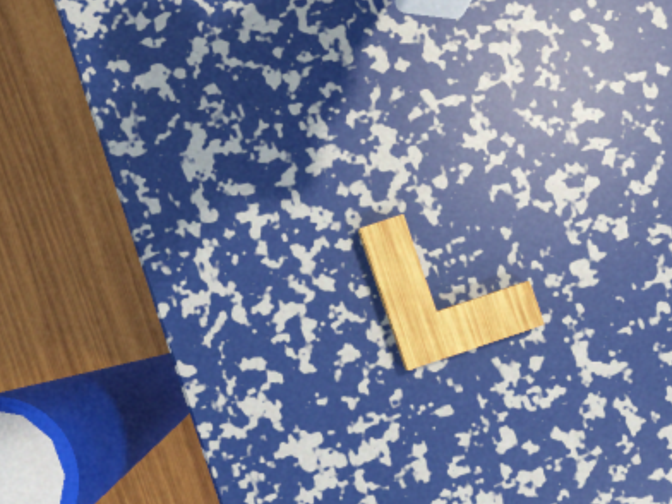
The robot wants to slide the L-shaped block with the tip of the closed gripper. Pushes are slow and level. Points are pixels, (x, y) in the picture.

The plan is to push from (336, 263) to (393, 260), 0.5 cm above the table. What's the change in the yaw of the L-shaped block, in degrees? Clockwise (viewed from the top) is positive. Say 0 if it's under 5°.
17
